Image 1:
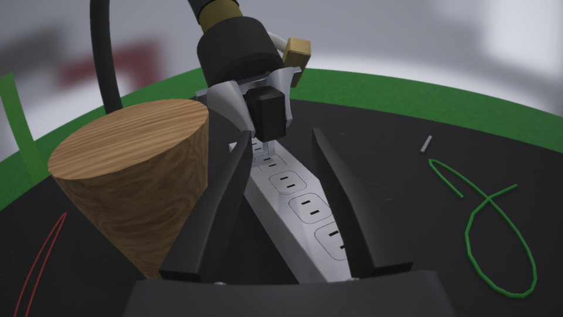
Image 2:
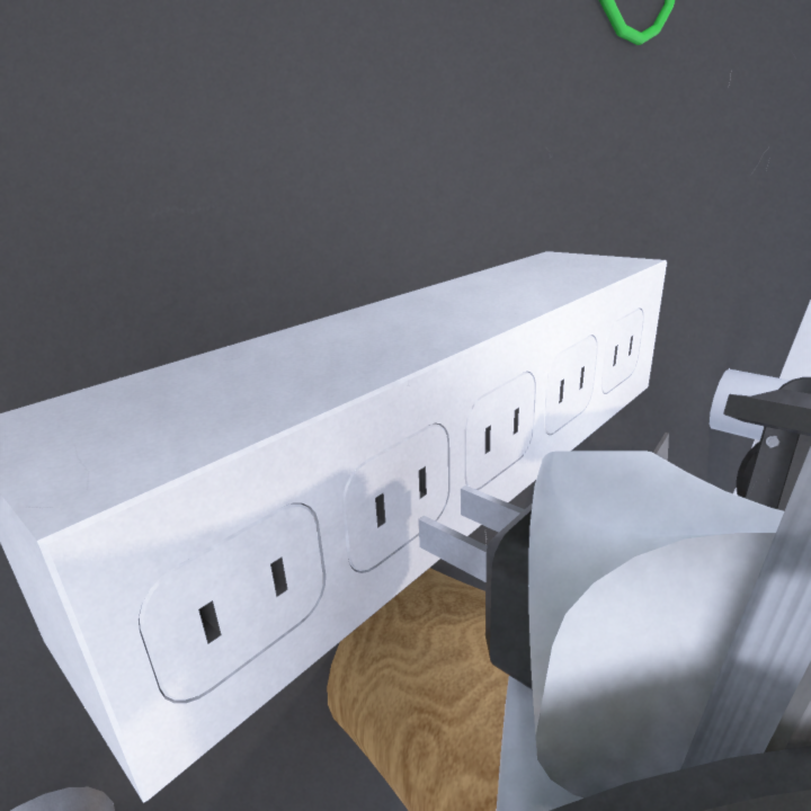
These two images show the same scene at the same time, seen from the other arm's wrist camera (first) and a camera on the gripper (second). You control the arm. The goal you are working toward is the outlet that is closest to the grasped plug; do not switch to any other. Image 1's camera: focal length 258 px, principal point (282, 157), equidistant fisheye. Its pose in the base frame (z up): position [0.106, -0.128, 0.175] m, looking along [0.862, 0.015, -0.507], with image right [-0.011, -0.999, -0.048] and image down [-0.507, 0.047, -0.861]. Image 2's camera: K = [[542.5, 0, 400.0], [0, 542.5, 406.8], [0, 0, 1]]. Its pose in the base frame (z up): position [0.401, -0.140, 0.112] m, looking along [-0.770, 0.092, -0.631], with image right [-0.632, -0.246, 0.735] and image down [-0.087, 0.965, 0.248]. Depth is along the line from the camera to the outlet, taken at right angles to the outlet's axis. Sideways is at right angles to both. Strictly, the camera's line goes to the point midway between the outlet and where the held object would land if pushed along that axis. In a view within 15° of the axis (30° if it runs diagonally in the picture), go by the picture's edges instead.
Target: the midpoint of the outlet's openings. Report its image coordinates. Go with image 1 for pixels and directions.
(269, 162)

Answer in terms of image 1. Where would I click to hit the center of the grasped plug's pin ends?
(269, 152)

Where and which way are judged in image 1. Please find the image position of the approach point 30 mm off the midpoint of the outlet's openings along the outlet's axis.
(267, 133)

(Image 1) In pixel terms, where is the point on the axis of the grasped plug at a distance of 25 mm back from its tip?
(267, 128)

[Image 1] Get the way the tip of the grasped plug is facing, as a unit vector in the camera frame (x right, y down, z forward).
[0.04, 0.86, 0.51]

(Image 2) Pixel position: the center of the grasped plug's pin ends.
(441, 514)

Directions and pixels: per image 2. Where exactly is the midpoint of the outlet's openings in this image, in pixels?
(402, 496)

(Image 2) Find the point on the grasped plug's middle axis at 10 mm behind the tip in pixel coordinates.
(485, 534)

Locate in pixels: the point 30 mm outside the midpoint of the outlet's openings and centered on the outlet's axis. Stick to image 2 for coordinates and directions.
(533, 558)

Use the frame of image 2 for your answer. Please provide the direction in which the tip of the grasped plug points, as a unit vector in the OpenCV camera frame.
[-0.74, -0.24, 0.63]

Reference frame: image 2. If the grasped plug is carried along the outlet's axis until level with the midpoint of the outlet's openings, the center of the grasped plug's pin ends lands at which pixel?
(402, 495)

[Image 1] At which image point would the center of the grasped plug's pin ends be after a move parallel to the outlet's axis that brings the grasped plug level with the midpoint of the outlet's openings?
(269, 162)

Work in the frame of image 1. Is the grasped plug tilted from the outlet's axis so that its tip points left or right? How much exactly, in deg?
0 degrees

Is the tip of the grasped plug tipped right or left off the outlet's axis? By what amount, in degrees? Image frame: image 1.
0 degrees
